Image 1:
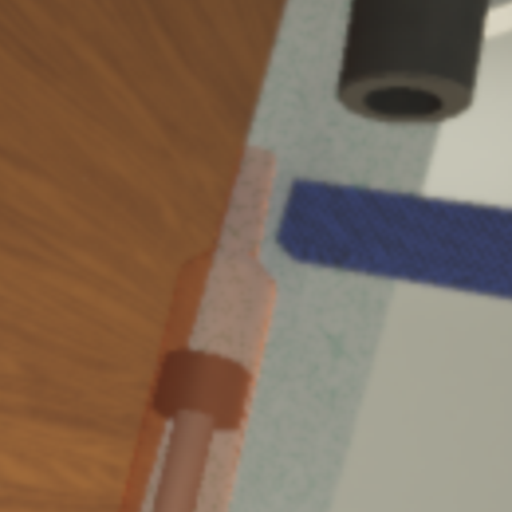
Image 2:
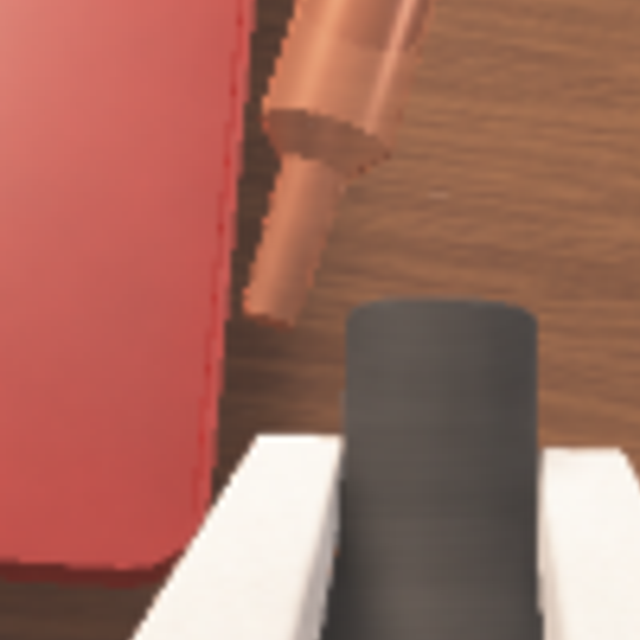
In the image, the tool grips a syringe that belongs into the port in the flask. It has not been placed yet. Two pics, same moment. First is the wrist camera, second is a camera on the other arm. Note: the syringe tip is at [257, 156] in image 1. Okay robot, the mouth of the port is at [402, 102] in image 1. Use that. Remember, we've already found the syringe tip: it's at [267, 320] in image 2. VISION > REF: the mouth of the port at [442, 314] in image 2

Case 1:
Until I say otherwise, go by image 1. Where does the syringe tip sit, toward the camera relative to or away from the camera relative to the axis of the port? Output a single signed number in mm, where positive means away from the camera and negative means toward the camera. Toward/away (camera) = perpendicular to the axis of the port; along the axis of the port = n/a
15
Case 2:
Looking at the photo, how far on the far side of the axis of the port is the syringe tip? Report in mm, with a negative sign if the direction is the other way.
15
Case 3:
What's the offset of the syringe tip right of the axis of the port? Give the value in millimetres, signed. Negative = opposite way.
-14
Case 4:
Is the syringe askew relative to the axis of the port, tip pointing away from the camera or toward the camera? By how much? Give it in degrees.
13.9 deg away
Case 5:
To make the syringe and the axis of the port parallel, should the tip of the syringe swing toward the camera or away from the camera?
toward
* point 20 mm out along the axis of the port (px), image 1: [369, 302]
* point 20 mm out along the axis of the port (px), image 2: [447, 42]
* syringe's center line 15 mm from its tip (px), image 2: [321, 149]
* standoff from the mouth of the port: 2 mm
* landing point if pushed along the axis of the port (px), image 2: [266, 347]
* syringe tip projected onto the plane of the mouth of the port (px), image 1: [260, 138]
